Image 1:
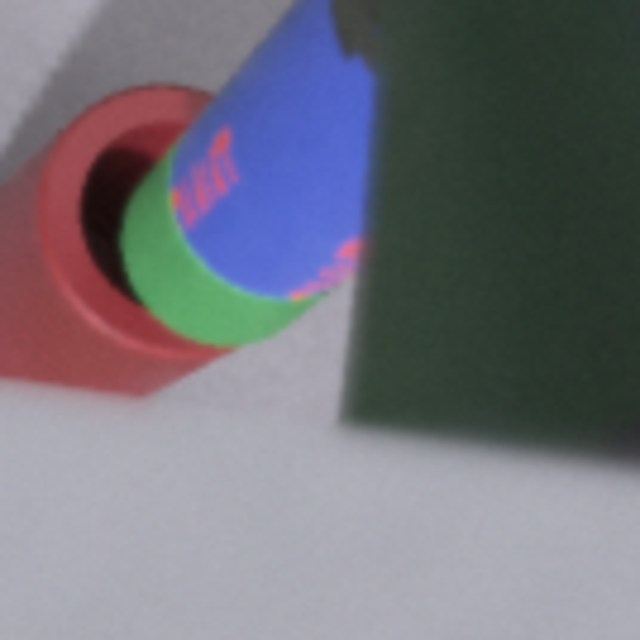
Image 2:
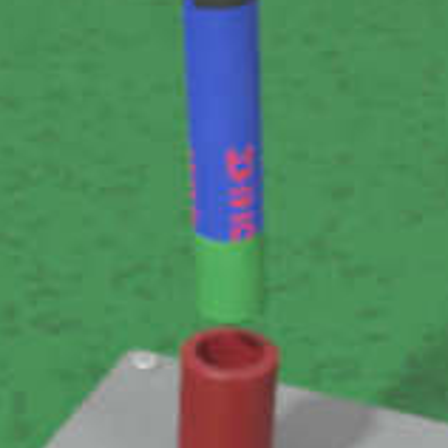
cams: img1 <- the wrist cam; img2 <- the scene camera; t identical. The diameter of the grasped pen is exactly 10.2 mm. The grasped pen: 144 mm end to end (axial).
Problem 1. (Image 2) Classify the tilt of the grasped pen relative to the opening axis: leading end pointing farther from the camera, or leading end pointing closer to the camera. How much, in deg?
Closer, 1°
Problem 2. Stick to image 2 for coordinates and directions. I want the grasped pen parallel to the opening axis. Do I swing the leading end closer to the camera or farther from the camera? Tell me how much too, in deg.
Farther, 1°
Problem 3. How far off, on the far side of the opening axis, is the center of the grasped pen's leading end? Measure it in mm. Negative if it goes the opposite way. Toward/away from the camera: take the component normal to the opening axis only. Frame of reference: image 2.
-3.3
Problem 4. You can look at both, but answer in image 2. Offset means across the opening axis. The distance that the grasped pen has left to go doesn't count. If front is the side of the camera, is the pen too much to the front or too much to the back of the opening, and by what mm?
Too much to the front, 3.3 mm.
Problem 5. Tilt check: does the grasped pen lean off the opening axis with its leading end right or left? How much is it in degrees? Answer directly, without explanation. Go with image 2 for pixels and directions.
Right, 4°
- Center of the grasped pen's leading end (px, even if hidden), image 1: (218, 250)
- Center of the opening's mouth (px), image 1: (175, 218)
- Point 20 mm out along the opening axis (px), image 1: (282, 143)
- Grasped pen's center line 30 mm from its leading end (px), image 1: (351, 118)
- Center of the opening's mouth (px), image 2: (230, 350)
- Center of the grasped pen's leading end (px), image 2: (232, 312)
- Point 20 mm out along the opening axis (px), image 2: (236, 234)
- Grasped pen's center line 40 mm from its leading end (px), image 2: (222, 57)
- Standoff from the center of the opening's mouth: 8.7 mm
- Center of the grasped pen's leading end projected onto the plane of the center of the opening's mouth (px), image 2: (229, 362)
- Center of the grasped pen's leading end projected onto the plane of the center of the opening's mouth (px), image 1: (173, 278)
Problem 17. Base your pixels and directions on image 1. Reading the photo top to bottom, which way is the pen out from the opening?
Toward the bottom
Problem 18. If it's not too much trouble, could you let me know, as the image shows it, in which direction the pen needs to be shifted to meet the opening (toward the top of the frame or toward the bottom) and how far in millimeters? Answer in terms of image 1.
Toward the top of the frame, 3.3 mm
